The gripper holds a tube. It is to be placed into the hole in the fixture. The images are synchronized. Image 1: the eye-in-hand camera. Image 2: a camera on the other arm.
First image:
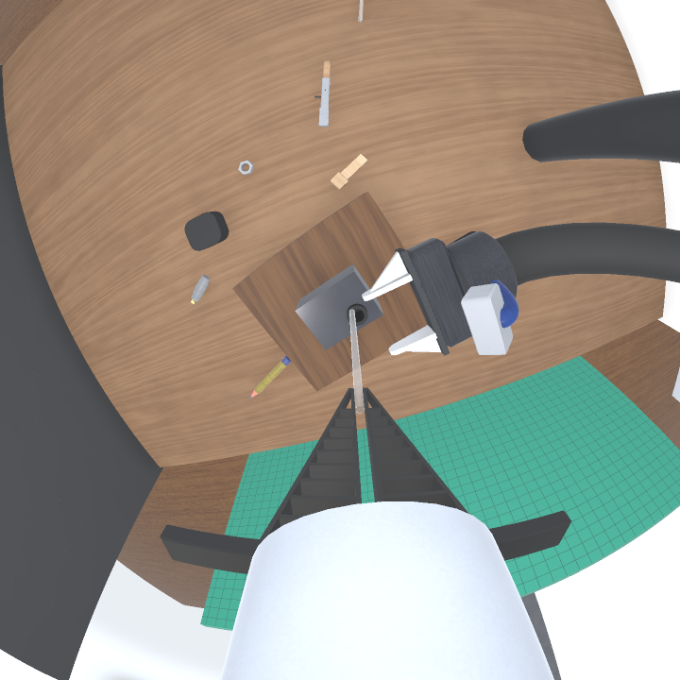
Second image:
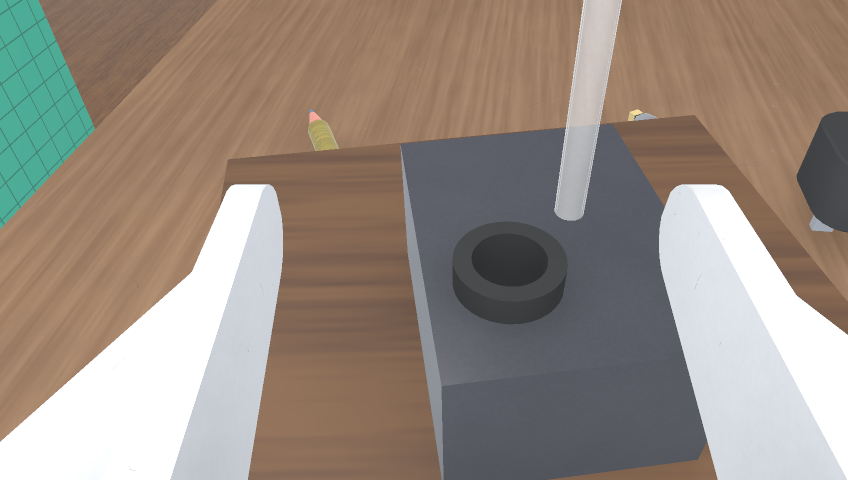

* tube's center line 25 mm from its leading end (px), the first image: (352, 321)
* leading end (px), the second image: (569, 211)
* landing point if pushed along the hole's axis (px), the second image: (562, 253)
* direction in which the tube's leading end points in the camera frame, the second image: [0.03, 0.74, 0.68]
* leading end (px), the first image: (352, 311)
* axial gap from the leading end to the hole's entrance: 10.1 mm
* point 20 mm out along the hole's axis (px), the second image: (516, 170)
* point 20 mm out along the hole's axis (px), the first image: (358, 323)
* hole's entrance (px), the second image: (509, 258)
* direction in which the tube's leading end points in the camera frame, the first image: [0.01, -0.42, 0.91]
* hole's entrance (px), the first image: (357, 315)
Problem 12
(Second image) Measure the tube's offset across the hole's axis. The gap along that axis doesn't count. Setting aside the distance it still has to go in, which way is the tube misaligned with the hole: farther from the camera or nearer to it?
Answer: Farther
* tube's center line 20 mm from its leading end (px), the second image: (585, 110)
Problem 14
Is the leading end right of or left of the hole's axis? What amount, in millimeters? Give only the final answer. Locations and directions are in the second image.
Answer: 9.3 mm right
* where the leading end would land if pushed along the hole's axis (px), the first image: (351, 307)
